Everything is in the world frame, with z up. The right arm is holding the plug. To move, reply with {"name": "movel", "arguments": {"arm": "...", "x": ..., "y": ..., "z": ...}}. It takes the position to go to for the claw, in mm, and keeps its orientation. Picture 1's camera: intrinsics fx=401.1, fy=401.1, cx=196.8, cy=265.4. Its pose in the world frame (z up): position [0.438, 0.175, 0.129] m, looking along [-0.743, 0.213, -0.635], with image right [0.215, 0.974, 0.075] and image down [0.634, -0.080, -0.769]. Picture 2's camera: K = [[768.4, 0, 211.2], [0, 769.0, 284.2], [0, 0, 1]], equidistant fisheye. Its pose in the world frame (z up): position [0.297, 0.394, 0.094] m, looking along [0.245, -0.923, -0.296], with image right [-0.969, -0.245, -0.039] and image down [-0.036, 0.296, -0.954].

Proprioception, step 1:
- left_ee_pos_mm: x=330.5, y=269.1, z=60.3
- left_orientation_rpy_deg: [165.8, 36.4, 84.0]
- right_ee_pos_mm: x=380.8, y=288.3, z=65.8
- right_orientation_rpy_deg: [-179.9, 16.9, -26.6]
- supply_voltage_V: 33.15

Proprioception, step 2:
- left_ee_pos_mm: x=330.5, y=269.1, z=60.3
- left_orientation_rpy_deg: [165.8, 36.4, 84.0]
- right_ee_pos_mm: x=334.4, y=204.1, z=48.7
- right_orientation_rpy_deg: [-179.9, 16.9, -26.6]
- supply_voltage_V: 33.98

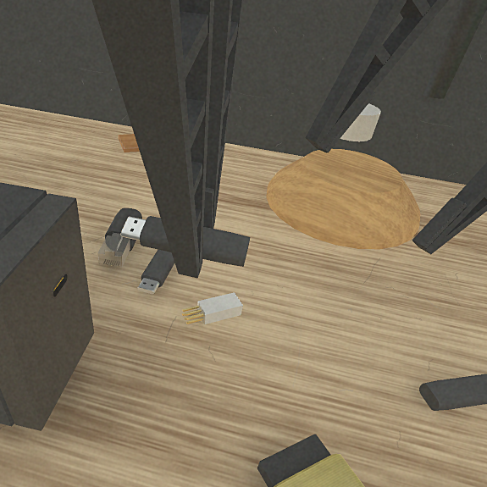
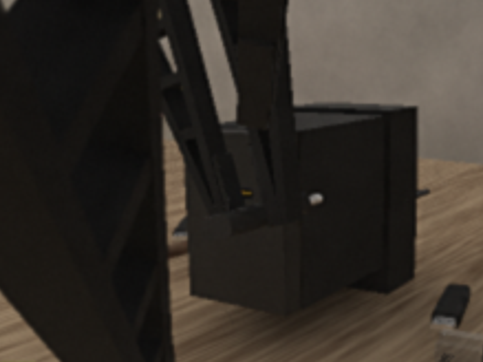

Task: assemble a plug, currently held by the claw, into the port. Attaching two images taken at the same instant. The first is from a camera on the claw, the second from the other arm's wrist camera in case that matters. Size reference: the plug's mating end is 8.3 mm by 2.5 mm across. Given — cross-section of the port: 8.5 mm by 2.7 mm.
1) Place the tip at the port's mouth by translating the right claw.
{"name": "movel", "arguments": {"arm": "right", "x": 358.9, "y": 184.0, "z": 46.7}}
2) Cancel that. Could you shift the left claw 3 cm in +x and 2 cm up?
{"name": "movel", "arguments": {"arm": "left", "x": 360.5, "y": 269.1, "z": 80.3}}
